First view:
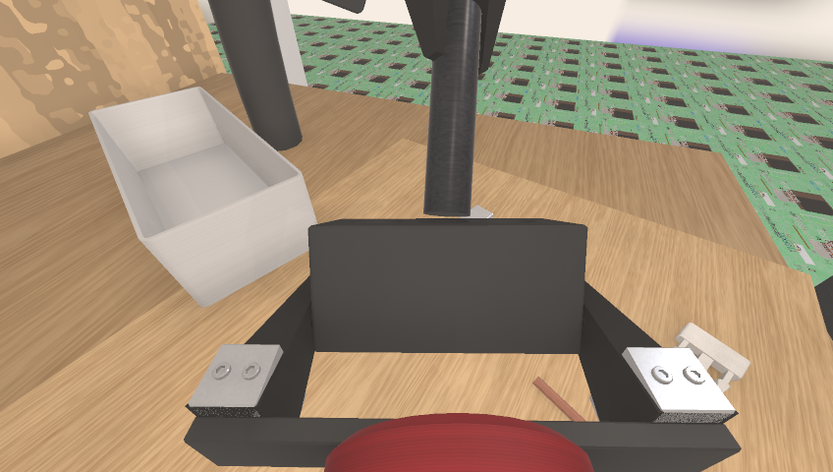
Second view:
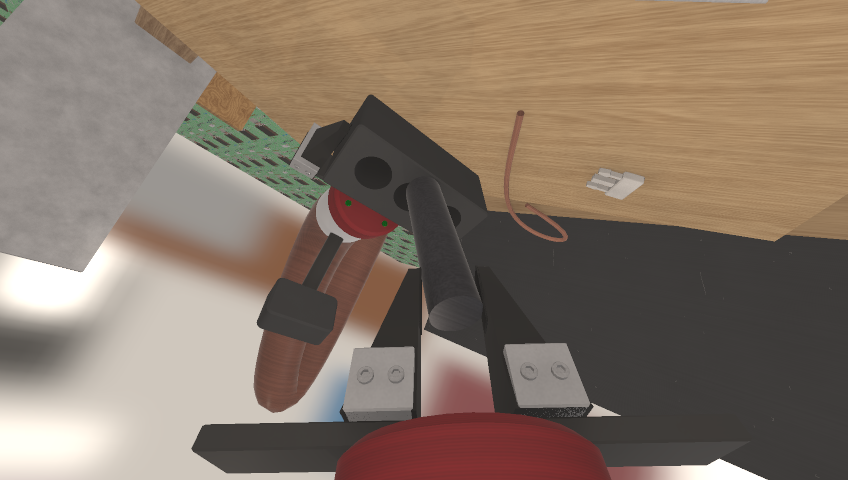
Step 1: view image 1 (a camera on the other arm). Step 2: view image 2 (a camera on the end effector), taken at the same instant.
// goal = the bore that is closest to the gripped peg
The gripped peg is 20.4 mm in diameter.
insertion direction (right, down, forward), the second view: [-0.01, -0.69, 0.73]
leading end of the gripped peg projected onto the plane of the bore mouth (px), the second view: [423, 189]
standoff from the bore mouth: 2 mm
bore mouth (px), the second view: [411, 197]
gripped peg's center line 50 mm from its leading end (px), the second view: [438, 247]
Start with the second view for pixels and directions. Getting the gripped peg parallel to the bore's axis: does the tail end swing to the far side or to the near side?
far side
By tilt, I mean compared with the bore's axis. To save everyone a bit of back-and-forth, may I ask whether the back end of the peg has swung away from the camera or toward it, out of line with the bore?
Toward
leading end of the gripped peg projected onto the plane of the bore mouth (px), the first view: [446, 219]
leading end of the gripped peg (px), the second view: [423, 192]
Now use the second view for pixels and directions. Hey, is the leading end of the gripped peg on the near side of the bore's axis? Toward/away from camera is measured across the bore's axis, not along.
yes
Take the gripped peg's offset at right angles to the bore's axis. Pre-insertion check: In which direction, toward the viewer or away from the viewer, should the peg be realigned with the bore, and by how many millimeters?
Away from the viewer, 6 mm
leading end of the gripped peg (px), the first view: [446, 214]
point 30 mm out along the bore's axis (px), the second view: [409, 231]
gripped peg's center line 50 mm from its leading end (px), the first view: [453, 100]
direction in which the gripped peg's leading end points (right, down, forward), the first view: [-0.06, 1.00, -0.02]
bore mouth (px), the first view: [442, 221]
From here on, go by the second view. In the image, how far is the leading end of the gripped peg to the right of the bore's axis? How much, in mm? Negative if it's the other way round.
7
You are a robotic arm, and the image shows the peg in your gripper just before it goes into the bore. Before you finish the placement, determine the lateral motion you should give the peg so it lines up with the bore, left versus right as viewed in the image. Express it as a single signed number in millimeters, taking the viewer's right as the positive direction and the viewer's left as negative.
-7 mm
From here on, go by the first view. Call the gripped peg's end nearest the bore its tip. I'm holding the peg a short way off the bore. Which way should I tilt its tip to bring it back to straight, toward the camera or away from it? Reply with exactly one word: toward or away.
away
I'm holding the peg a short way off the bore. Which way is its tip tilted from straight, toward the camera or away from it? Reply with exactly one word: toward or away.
toward
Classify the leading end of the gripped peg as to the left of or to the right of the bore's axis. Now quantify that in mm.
right, 2 mm
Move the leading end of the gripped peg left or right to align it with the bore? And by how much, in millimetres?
left, 2 mm
